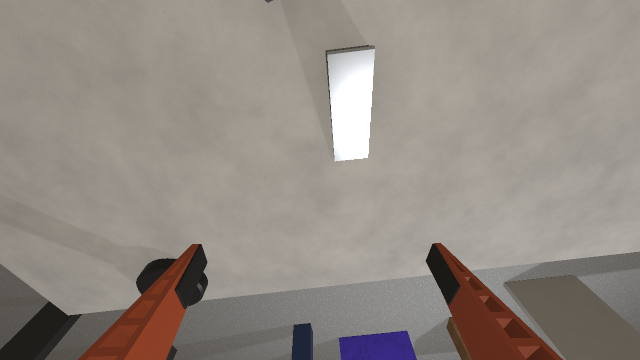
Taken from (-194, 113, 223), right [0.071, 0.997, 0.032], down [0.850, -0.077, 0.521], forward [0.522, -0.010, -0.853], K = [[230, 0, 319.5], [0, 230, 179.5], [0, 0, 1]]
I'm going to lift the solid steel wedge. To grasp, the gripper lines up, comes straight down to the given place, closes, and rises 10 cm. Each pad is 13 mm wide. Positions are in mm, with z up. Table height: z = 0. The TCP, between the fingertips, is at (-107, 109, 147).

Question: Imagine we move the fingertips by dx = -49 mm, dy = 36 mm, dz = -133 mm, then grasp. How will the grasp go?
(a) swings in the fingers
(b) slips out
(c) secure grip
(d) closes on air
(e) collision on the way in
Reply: c

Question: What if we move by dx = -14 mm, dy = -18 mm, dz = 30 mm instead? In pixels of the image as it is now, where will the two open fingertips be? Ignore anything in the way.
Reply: (100, 300) and (420, 296)

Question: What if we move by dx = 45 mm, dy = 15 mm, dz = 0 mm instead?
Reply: (257, 305) and (440, 302)

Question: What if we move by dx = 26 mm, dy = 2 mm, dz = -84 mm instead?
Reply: (257, 195) and (383, 195)

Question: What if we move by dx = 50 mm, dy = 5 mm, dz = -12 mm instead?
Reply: (247, 291) and (415, 289)

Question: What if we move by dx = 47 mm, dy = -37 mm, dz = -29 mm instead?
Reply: (191, 270) and (346, 269)

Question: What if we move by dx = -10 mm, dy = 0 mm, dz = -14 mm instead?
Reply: (209, 217) and (420, 217)

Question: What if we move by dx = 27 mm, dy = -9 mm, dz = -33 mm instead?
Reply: (225, 241) and (386, 241)

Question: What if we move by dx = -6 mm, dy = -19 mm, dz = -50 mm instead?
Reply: (202, 186) and (368, 188)
